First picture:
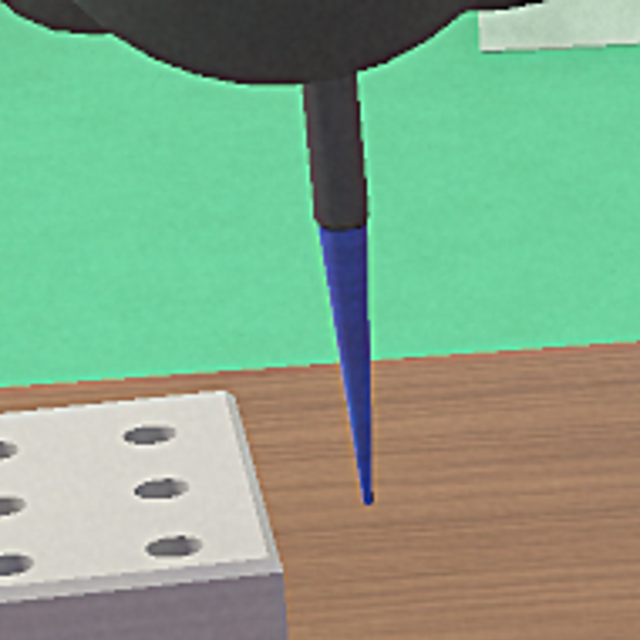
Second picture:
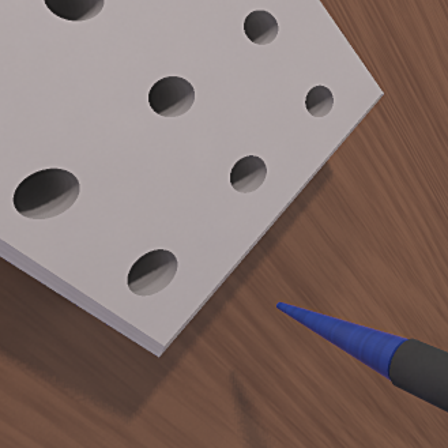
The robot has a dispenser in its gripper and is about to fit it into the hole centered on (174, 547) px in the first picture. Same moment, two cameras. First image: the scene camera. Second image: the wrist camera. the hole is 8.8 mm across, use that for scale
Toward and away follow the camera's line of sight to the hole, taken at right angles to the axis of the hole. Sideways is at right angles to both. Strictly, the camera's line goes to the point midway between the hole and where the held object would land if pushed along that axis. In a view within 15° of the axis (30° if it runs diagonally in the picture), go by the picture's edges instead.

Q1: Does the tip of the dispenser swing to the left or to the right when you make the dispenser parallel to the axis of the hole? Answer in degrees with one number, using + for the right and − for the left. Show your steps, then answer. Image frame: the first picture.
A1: Tip at [368, 502]
50 mm back along its center line: [339, 190]
If it were straight, that would be at [344, 187]
The difference has a component of 5.2 px to the left
At about 6.76 px/mm, that's 5.2 / 6.76 = 0.8 mm
Its rear end leans asin(0.8 / 50) = 1° that way, so its tip points to the right
So: -1

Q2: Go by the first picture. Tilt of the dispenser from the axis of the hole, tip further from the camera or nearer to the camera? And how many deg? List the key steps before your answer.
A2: If it were straight, the dispenser would be seen about 69° from end-on
It's seen about 67° from end-on
Its rear end leans 69 - 67 = 2° nearer to the camera, so its tip points further from the camera
So: 2 degrees further

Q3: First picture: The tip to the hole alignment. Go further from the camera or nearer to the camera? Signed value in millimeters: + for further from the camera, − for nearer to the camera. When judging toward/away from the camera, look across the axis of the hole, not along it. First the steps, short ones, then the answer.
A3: The first picture: tip at [368, 502], hole at [174, 547]
The second picture: tip at [279, 305], hole at [153, 272]
Let g be the gap along the axis, d the offset away from the first picture's camera, and s the offset to the right in the first picture
s ≈ 29.8 mm
In the first picture it looks 4.0 mm out along the axis: 0.93 g + 0.36 d - 0.01 s = 4.0
In the second picture it looks -3.9 mm across the axis (down is positive): -0.97 d + 0.24 s = -3.9
Solving: g = 0.2 mm, d = 11.4 mm
So: -11.4

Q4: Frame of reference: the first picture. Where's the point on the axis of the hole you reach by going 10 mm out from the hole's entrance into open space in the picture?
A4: [168, 484]

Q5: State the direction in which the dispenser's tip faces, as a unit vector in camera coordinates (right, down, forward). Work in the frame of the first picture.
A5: [0.07, 0.89, 0.45]

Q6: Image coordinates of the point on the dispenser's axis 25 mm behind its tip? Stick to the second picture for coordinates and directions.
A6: [340, 332]

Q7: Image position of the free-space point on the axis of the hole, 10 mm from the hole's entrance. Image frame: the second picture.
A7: [175, 281]

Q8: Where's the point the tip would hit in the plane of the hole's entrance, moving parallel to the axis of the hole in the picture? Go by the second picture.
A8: [278, 305]

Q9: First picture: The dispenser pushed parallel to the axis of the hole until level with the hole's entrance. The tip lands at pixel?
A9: [368, 503]

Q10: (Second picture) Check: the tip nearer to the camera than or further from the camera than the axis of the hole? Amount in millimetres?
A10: 31.8 mm further

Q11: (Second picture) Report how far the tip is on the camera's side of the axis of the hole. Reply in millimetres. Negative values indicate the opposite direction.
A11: -31.8
